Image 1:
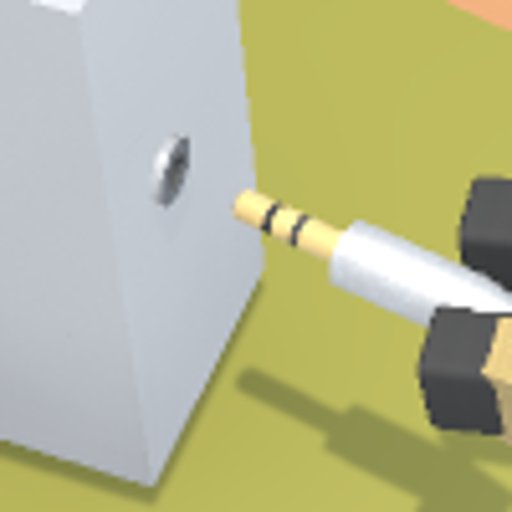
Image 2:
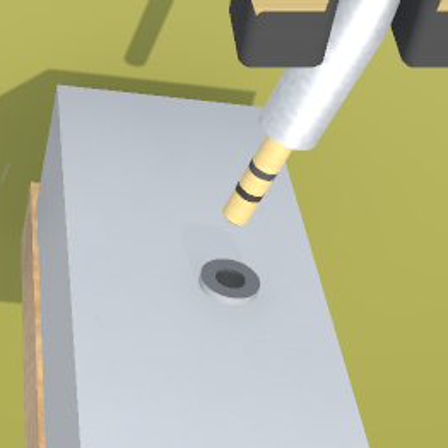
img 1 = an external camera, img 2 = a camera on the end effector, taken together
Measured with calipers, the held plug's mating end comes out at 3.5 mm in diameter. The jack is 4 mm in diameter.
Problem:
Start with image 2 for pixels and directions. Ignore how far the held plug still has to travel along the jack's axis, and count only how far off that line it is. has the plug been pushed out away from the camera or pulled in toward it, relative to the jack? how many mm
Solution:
pushed out away from the camera, 3.1 mm

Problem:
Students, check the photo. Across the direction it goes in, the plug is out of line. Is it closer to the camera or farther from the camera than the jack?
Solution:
Farther

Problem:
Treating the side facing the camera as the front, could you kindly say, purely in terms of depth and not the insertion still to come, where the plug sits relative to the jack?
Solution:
Behind it

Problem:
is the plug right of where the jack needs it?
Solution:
no

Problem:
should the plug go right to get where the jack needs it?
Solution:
yes

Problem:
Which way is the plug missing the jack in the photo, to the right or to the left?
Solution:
It's missing it to the left.

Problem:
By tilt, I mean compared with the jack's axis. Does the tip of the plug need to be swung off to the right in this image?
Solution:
Yes.

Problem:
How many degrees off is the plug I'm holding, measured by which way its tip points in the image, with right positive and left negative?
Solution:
-11°

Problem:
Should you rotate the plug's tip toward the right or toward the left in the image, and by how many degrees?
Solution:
Toward the right, 11°
